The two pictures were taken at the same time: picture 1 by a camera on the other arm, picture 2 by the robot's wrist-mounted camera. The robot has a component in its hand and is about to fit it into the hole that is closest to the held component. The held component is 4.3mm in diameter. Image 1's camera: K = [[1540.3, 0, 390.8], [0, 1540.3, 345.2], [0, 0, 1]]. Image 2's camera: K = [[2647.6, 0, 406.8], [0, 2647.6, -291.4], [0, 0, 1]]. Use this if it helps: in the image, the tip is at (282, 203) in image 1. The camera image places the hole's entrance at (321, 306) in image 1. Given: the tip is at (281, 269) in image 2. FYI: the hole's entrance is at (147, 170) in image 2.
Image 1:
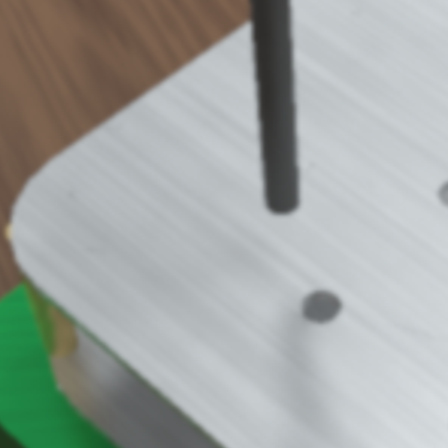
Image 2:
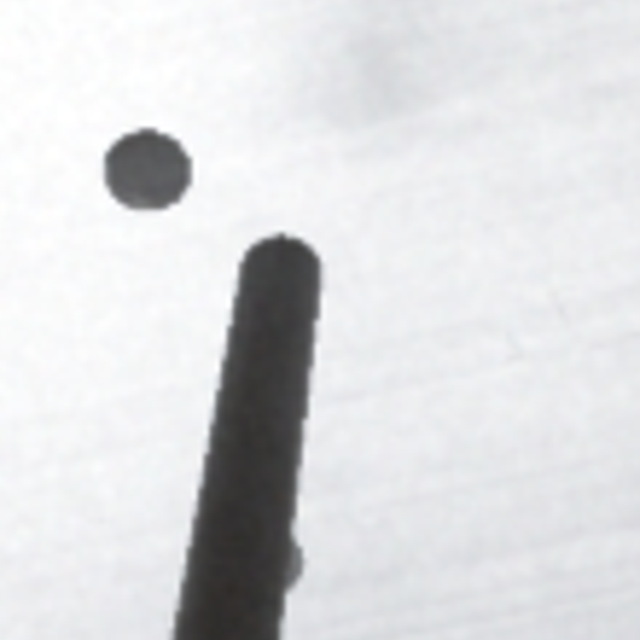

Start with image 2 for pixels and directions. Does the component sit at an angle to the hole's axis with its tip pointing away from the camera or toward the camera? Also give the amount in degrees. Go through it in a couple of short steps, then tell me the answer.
If it were straight, the component would be seen about 27° from end-on
It's seen about 28° from end-on
Its back end leans 28 - 27 = 1° away from the camera, so its tip points toward the camera
So: 1° toward
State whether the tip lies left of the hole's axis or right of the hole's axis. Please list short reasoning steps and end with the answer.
Tip at (281, 269), hole at (147, 170)
Gap along the axis ≈ 11.7 mm
Pushed straight in, it lands at (291, 171)
Its miss has a component of 142.4 px right
Scale that way ≈ 18.18 px/mm
Offset = 142.4 / 18.18 = 7.8 mm
So: right
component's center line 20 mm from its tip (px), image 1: (275, 85)
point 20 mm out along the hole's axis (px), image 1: (313, 200)
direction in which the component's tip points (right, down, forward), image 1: [-0.02, 0.57, 0.82]
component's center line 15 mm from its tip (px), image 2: (258, 425)
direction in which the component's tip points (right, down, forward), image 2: [0.02, -0.27, 0.96]
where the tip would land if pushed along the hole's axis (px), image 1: (288, 264)
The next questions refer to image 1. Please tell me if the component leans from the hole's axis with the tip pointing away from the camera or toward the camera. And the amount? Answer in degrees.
1° away
